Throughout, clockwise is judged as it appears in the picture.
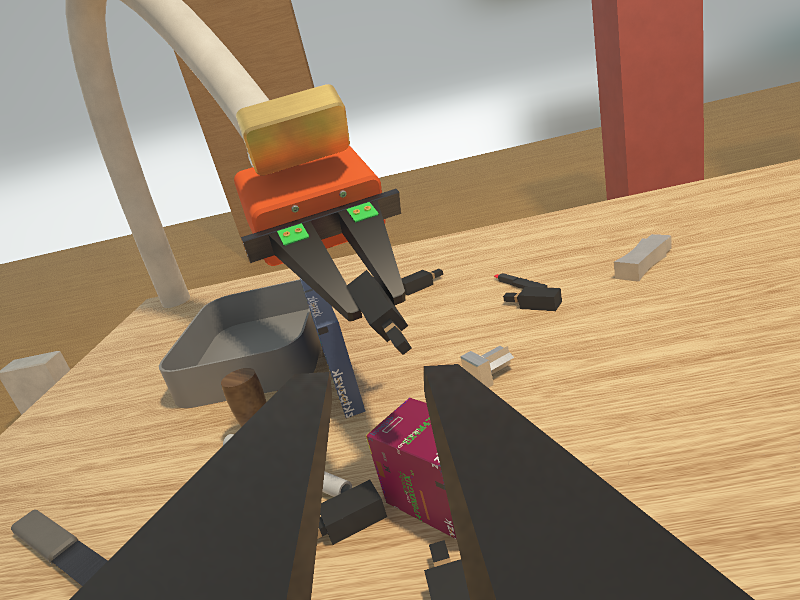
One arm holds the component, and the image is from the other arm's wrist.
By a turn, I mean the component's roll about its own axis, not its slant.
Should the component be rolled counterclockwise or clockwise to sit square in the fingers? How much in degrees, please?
Clockwise, 25°
